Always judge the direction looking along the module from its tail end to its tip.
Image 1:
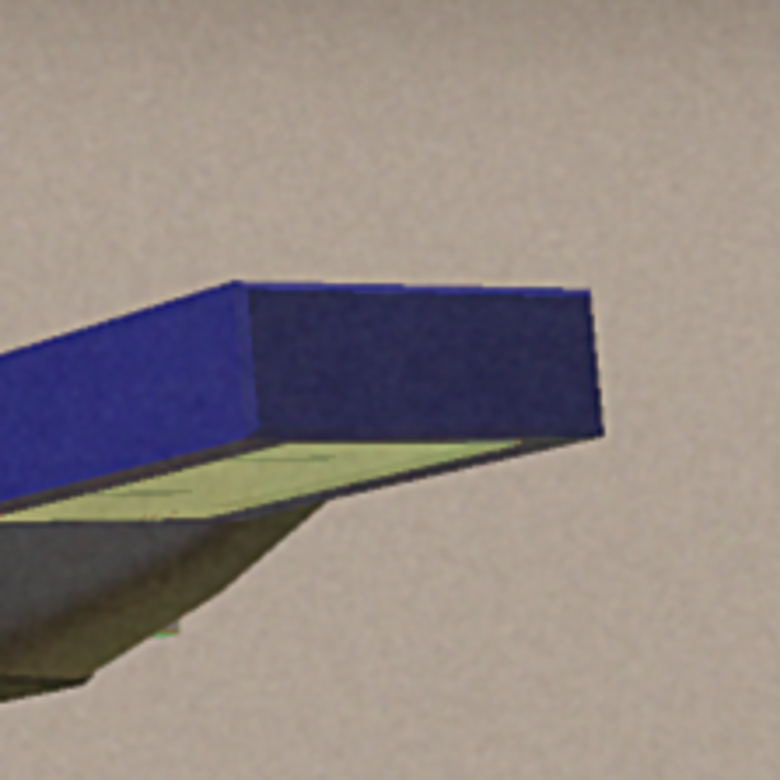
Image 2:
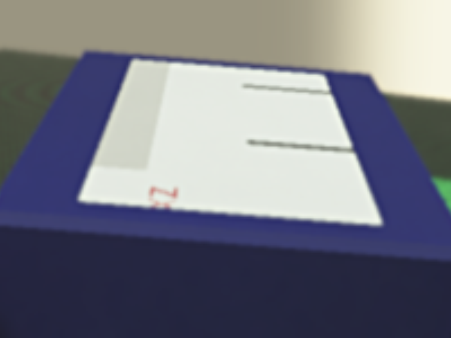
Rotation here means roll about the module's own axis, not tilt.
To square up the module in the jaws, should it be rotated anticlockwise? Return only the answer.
Yes

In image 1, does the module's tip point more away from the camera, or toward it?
Toward

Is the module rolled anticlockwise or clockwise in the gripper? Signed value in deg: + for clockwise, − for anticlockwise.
+5
